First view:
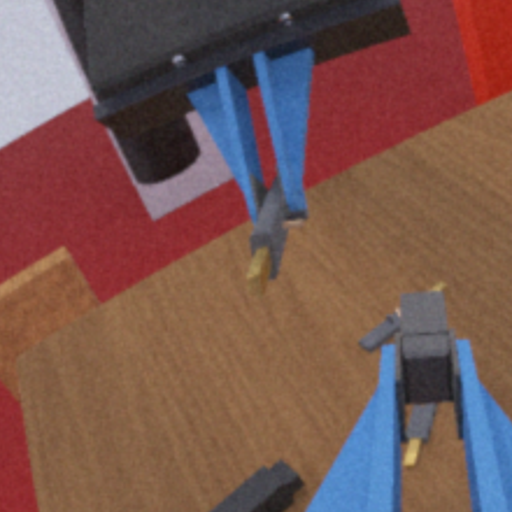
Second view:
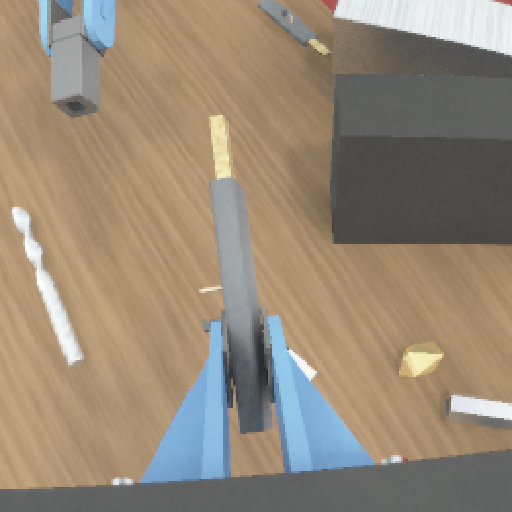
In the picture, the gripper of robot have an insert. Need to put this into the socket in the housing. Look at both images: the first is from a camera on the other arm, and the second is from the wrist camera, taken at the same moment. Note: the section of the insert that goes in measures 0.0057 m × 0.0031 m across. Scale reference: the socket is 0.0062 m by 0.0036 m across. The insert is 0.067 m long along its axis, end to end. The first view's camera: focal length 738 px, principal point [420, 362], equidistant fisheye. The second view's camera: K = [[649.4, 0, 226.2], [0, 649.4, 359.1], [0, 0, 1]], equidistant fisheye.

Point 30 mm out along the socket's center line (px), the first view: [419, 257]
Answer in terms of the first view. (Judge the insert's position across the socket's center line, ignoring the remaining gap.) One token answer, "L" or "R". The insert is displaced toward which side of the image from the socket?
L
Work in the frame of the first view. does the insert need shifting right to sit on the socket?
yes
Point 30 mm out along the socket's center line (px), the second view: [78, 221]
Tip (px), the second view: [218, 119]
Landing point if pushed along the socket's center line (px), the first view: [243, 315]
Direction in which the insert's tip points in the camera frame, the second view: [-0.12, -0.99, 0.09]
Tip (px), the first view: [254, 286]
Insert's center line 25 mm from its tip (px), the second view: [232, 227]
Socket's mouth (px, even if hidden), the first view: [423, 316]
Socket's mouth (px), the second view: [76, 106]
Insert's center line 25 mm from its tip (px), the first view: [267, 243]
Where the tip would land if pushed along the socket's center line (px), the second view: [214, 66]
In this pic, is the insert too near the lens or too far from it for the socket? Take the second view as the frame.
Too near
